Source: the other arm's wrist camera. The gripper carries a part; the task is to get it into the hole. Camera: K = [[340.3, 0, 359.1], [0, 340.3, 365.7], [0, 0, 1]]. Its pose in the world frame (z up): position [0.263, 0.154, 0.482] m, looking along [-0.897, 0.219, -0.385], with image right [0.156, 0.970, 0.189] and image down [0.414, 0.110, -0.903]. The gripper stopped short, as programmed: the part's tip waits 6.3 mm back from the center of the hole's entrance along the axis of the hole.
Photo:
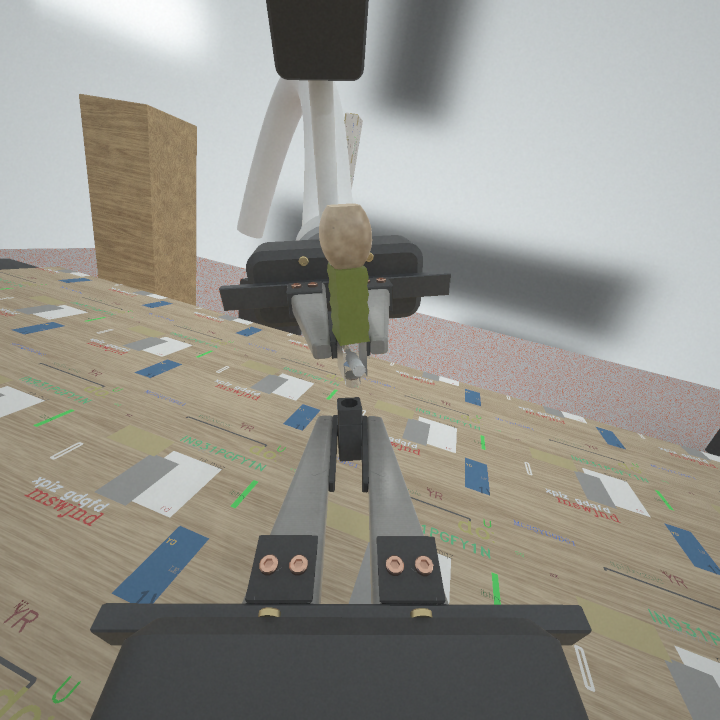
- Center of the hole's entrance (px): (349, 402)
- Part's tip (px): (352, 384)
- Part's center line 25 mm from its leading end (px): (349, 323)
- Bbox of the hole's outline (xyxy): [340, 398, 357, 407]
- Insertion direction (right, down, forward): [-0.01, 0.91, 0.42]
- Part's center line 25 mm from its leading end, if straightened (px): (352, 321)
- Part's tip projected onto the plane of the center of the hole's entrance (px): (352, 398)
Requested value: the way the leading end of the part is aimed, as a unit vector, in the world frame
[-0.08, 0.24, -0.97]
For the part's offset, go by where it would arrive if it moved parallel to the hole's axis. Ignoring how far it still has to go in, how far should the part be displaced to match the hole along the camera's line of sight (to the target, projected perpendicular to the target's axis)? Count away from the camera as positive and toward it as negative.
-3.5 mm
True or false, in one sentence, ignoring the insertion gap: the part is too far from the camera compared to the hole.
True, it is too far from the camera.
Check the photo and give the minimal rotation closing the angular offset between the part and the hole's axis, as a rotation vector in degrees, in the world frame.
[-3, -4, -1]
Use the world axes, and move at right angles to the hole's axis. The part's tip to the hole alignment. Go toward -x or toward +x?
+x
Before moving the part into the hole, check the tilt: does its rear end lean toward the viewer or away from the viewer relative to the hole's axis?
Toward
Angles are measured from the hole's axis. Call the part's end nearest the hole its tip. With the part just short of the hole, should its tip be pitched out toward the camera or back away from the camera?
Out toward the camera
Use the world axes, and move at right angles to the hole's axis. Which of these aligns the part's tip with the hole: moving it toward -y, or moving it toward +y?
-y
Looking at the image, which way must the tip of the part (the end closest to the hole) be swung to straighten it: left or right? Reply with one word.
left
